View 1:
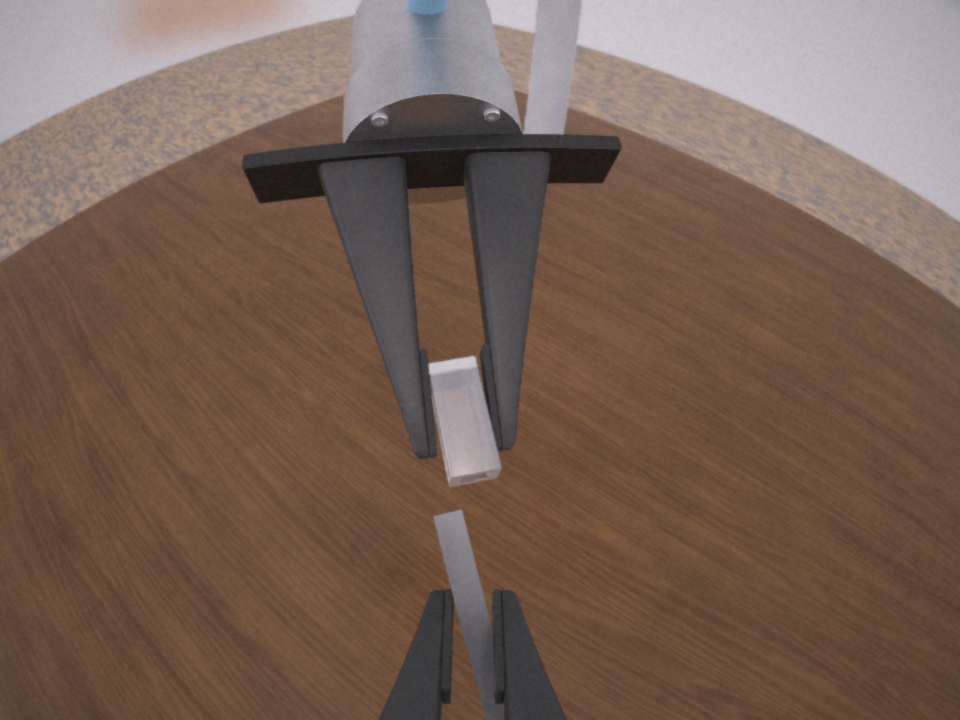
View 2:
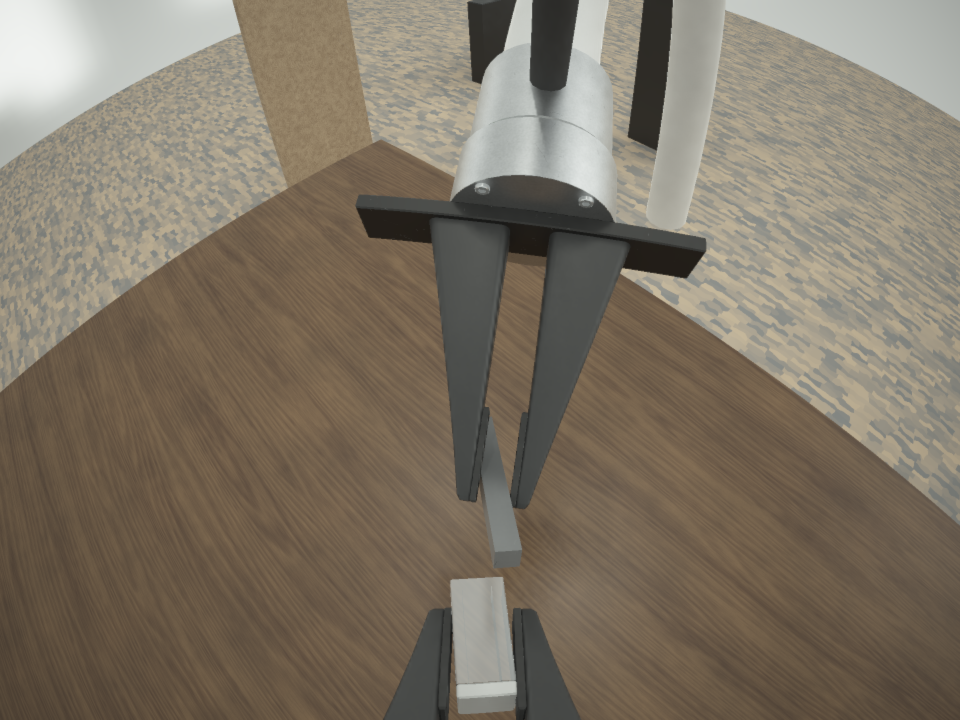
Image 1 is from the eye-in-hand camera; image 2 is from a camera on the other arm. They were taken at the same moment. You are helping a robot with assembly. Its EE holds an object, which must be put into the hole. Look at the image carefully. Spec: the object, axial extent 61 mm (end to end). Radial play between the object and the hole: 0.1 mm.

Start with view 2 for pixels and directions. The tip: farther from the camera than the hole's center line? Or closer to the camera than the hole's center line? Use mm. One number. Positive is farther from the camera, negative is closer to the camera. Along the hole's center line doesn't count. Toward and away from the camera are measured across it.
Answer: -1.3

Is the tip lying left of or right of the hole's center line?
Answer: right

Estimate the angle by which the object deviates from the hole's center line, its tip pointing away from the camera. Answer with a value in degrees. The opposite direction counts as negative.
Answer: -5

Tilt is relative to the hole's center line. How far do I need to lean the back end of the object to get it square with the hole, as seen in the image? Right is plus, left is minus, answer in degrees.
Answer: 2°

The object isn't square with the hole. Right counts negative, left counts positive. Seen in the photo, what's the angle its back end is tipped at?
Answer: 2°
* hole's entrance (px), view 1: [474, 478]
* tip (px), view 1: [447, 513]
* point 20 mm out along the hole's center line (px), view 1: [491, 550]
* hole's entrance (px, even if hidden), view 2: [476, 591]
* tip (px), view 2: [507, 559]
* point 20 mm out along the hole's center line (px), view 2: [471, 531]
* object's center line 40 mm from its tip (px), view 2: [488, 464]
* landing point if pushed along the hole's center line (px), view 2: [511, 585]
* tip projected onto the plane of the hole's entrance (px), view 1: [441, 482]

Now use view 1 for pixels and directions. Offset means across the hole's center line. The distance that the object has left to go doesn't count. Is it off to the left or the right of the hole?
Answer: left

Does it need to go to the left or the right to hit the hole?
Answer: right

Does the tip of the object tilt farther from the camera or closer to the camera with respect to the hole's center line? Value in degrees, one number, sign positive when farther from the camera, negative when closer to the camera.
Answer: -5

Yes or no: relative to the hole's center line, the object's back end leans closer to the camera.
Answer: no

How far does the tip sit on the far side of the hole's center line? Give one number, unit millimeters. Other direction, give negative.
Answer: -2.7
